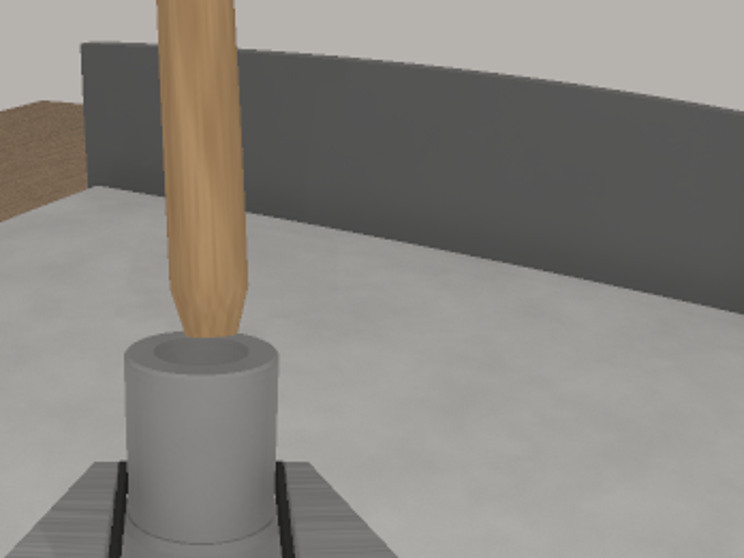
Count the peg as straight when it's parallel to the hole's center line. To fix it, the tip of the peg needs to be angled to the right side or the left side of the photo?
It needs to be angled to the left side.

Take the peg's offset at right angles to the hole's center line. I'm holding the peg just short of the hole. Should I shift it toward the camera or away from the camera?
I should shift it away from the camera.

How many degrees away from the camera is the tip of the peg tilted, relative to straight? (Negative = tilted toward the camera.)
-9°

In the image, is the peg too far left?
No
